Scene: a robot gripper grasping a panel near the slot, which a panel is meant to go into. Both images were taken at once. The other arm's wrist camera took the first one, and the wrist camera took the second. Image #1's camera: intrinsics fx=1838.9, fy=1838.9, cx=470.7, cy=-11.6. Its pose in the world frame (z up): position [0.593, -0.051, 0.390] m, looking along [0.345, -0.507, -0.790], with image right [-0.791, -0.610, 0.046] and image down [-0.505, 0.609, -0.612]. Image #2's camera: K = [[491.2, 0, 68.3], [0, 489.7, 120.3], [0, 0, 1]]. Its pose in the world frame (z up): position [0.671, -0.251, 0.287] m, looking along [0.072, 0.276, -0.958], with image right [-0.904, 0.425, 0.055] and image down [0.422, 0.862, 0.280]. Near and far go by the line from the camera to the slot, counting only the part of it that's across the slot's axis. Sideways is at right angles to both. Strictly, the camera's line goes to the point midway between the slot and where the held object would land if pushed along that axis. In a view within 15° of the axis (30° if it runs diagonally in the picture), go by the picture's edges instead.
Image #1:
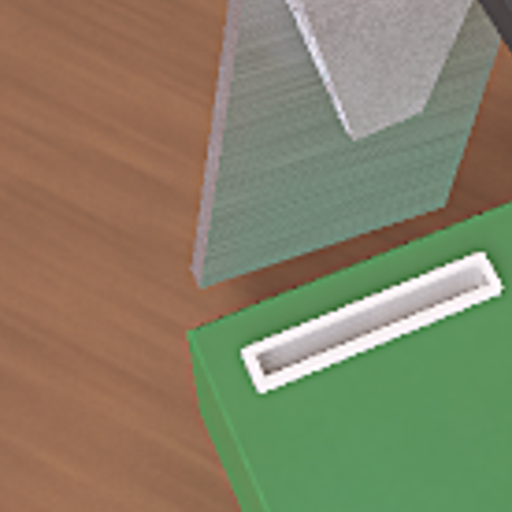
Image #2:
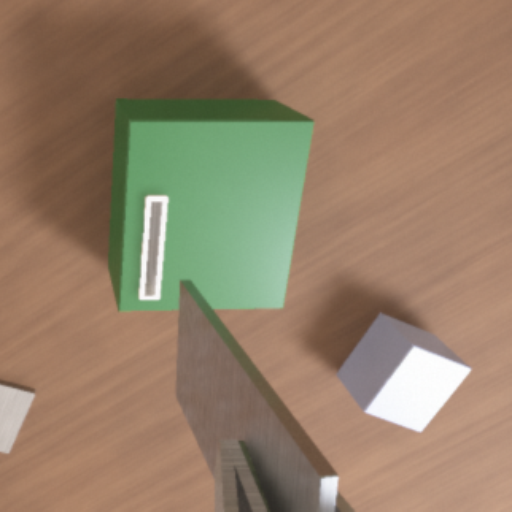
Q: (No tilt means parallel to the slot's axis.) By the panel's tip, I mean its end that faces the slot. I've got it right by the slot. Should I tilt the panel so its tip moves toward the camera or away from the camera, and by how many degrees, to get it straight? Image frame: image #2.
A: Tip toward the camera, 5.5°
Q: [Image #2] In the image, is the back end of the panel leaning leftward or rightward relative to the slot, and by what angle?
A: Rightward, 5.9°
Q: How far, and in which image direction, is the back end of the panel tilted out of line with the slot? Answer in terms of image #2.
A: 5.9° to the right
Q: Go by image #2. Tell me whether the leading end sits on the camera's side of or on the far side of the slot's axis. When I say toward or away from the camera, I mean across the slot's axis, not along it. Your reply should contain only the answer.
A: far side
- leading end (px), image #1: (321, 237)
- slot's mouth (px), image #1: (374, 318)
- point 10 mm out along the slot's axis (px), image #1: (374, 286)
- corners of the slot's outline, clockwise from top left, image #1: (254, 354), (478, 262), (489, 283), (264, 377)
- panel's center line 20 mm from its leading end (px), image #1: (340, 159)
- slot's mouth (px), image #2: (153, 250)
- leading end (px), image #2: (182, 338)
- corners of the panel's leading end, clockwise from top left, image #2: (179, 279), (190, 279), (185, 394), (175, 395)
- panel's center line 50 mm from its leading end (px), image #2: (274, 496)
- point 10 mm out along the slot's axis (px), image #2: (159, 266)
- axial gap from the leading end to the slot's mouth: 33.2 mm
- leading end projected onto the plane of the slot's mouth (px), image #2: (156, 271)
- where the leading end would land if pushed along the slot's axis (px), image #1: (325, 349)
